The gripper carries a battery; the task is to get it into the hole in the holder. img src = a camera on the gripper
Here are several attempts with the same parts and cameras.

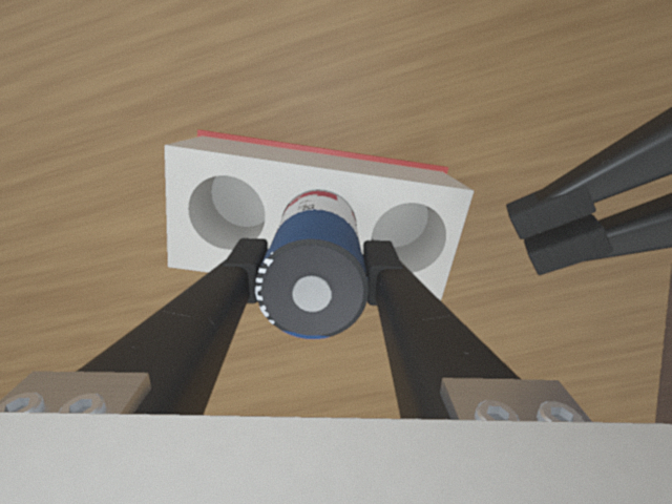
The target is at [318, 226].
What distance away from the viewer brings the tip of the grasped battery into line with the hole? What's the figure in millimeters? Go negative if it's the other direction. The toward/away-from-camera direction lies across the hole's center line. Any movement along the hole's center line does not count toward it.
0
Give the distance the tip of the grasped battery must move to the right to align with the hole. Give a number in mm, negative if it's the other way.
0
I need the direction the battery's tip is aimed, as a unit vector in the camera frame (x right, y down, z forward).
[0.01, -0.39, 0.92]

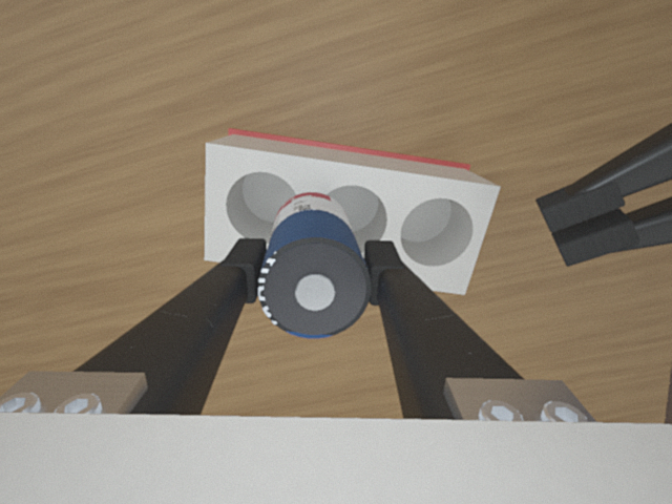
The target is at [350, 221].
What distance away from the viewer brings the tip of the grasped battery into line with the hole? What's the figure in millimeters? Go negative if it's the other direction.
-1
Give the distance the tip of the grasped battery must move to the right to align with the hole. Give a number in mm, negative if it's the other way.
+18
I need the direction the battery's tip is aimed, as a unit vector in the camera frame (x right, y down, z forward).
[-0.06, -0.37, 0.93]

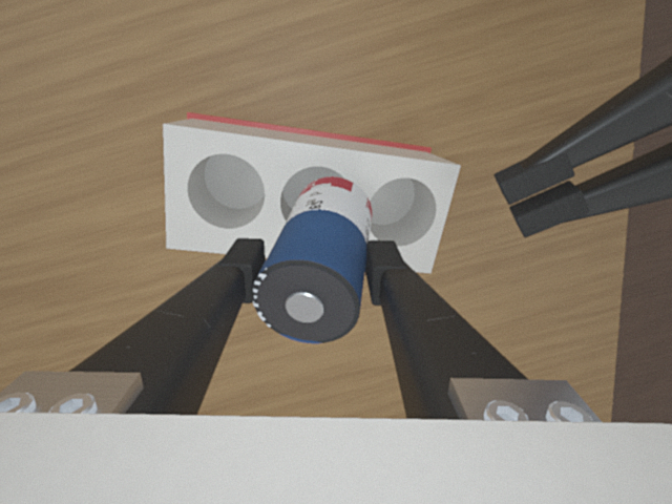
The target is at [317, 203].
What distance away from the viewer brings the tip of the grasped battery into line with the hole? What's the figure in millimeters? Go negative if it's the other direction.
-3
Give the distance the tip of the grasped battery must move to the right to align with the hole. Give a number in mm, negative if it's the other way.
-6
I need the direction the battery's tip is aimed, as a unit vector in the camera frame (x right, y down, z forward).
[0.16, -0.56, 0.82]

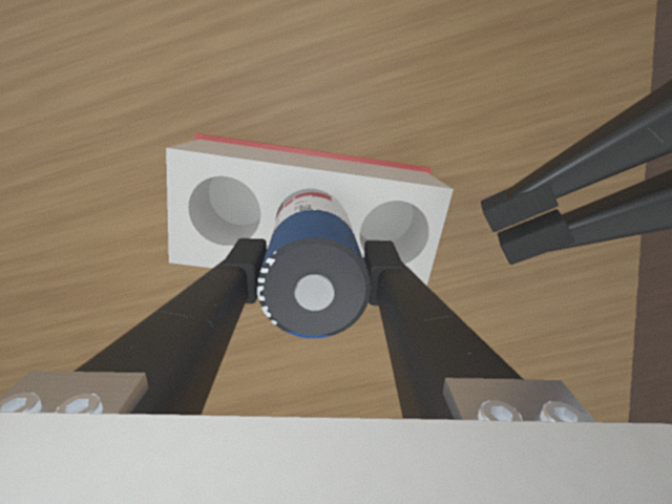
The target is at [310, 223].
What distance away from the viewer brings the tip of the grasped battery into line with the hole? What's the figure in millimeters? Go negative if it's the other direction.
+2
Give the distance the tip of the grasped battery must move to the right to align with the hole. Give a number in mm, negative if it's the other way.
-1
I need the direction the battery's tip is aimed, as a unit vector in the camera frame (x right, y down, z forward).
[-0.05, -0.37, 0.93]
